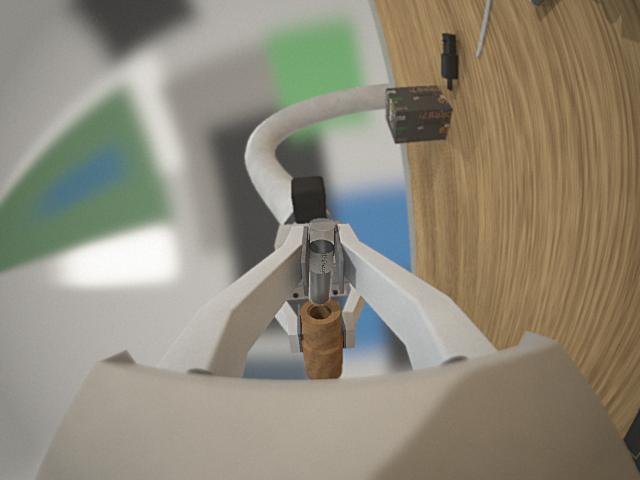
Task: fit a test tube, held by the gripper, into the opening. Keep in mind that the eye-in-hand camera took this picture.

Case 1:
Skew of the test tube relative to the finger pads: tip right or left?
Left
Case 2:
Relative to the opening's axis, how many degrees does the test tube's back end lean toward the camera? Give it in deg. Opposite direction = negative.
+6
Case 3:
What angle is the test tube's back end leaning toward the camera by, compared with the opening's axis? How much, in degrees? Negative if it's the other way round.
+6
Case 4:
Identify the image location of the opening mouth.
(320, 310)
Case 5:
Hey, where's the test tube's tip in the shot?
(319, 299)
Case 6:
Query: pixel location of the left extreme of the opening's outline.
(309, 311)
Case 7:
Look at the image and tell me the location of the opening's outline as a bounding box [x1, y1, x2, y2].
[309, 303, 331, 317]
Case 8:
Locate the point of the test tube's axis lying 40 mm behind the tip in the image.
(322, 228)
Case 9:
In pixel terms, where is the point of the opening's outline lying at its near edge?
(321, 317)
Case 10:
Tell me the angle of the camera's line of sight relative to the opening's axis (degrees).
48°
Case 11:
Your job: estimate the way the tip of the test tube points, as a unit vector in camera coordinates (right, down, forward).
[-0.03, 0.85, 0.53]
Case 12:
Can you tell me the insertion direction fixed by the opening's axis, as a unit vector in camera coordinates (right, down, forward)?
[0.05, 0.90, 0.44]
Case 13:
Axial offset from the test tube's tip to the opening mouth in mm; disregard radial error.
6.5 mm
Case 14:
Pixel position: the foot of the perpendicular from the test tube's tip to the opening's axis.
(319, 300)
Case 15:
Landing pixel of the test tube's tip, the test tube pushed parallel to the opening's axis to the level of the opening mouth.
(320, 309)
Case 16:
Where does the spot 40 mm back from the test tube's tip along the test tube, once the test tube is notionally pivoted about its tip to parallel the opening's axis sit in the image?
(315, 223)
